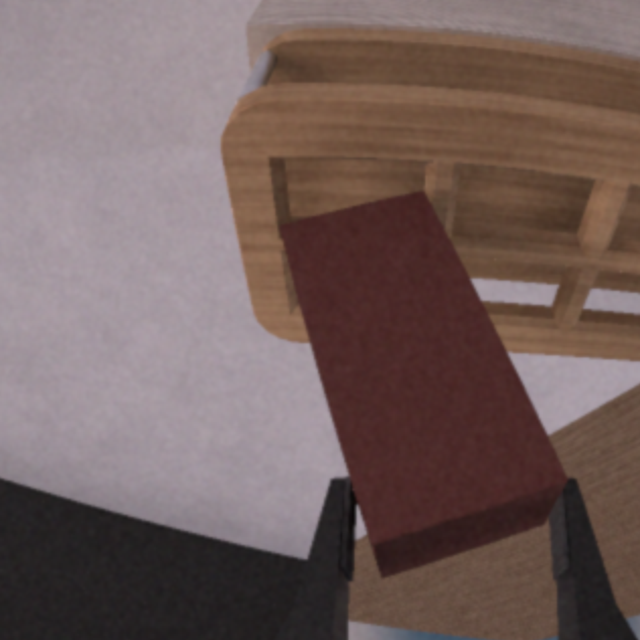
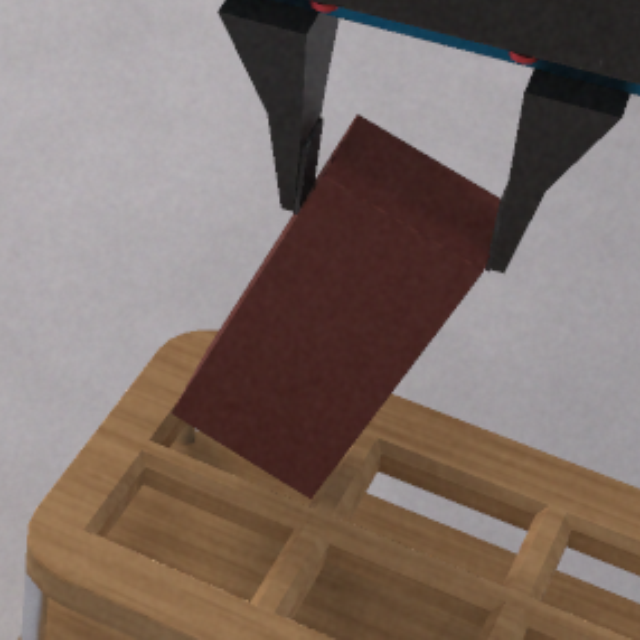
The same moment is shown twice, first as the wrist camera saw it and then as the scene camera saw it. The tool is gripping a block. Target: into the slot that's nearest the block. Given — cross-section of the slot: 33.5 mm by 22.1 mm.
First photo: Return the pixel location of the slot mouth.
[352, 201]

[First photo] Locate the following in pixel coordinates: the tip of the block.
[356, 240]

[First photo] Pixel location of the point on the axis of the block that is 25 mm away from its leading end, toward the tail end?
[386, 319]

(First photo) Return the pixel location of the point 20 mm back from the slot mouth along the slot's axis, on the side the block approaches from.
[345, 260]

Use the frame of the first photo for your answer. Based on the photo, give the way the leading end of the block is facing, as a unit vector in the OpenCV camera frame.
[-0.32, -0.84, 0.44]

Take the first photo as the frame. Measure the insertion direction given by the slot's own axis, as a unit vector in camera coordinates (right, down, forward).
[0.00, -0.87, 0.50]

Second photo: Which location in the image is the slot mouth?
[256, 435]

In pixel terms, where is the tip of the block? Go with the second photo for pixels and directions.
[257, 423]

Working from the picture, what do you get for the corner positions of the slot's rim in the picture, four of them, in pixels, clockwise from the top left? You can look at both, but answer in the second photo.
[205, 376], [349, 433], [309, 498], [161, 437]

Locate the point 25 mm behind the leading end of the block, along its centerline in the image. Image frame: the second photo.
[307, 350]

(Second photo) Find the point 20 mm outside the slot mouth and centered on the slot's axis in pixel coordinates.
[266, 364]

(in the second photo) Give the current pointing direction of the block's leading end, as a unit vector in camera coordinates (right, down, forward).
[-0.33, 0.68, 0.65]

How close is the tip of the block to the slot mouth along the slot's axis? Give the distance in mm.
8.2 mm

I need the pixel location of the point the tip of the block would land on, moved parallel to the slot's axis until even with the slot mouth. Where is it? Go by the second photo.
[253, 452]

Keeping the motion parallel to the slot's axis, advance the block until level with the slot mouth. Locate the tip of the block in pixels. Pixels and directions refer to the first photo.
[358, 217]

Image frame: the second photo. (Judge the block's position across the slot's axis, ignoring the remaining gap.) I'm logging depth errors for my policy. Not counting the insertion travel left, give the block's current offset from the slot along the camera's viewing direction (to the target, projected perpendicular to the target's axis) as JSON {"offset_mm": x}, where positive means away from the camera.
{"offset_mm": -5.0}

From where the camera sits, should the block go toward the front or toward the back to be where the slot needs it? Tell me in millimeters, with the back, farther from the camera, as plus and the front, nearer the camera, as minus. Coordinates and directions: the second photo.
+5.0 mm

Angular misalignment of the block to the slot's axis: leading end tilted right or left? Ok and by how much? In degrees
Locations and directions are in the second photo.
18° left

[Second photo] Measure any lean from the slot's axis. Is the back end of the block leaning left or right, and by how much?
Right, 18°

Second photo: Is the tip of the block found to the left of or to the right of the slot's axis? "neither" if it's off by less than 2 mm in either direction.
neither

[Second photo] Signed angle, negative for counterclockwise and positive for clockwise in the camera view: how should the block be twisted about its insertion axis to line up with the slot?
5°

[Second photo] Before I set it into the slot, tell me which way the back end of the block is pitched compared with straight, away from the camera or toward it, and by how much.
Toward the camera by 6°

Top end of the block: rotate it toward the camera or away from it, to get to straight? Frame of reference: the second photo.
Away
